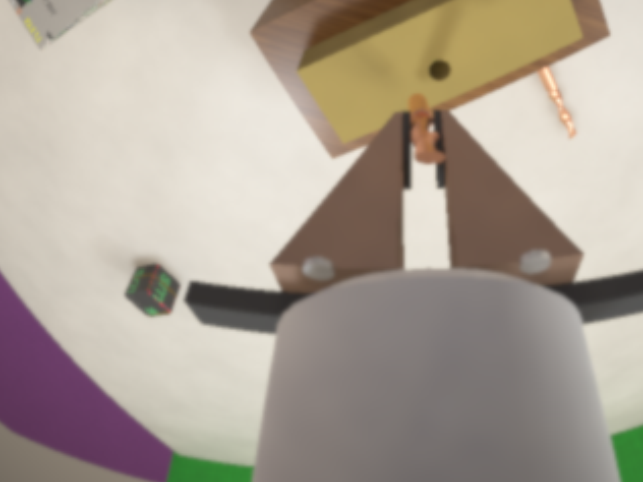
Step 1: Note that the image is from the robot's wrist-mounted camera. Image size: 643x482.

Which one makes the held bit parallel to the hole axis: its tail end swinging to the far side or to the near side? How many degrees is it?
20° to the far side
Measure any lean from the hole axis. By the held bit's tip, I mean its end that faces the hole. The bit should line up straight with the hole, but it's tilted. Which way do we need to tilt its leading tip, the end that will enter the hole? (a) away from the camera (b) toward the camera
b
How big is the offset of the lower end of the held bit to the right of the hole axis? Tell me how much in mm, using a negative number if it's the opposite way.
-9.5
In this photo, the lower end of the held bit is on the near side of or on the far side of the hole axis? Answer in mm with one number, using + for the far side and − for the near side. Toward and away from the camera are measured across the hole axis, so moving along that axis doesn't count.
+6.5
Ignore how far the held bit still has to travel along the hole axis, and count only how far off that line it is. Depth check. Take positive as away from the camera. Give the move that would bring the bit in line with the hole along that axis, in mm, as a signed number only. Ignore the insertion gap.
-6.5
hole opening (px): [439, 70]
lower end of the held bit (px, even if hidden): [417, 102]
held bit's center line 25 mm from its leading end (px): [420, 117]
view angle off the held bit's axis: 11°
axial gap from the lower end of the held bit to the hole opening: 8.3 mm
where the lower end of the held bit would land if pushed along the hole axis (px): [415, 90]
